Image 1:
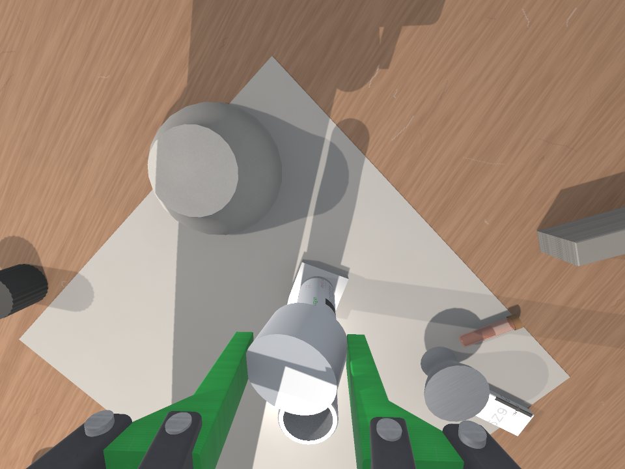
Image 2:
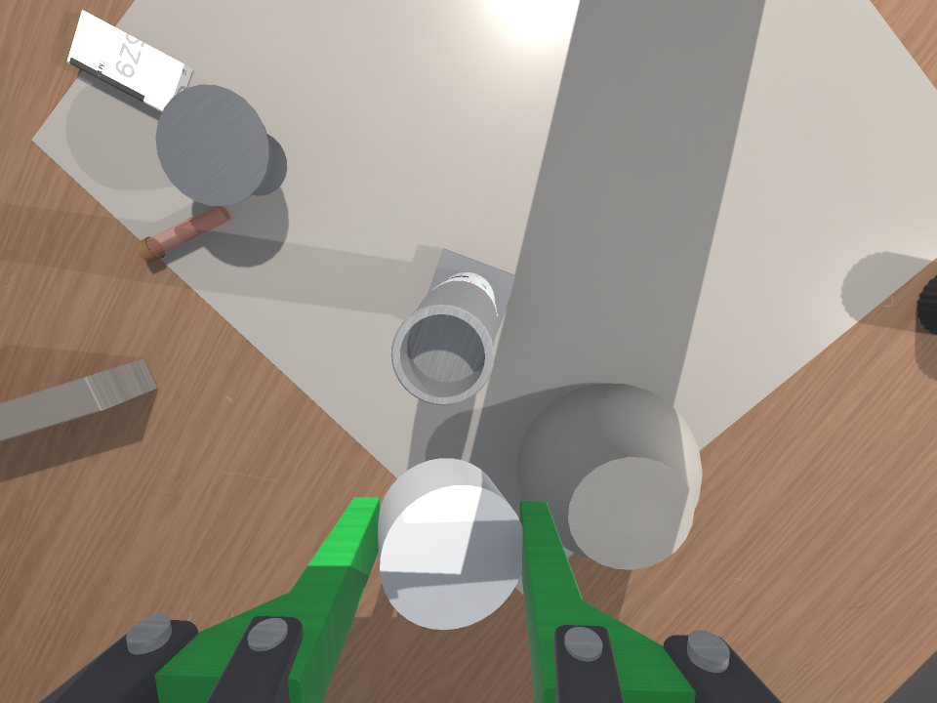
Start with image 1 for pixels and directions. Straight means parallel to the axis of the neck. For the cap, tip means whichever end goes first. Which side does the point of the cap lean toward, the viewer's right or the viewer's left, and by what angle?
The viewer's right, 15°

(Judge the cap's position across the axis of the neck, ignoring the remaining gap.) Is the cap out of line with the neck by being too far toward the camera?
Yes

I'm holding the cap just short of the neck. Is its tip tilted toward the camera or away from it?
Toward the camera.

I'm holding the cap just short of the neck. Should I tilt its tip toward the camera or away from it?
Away from the camera.

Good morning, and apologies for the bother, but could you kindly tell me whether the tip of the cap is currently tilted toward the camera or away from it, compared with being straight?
Toward
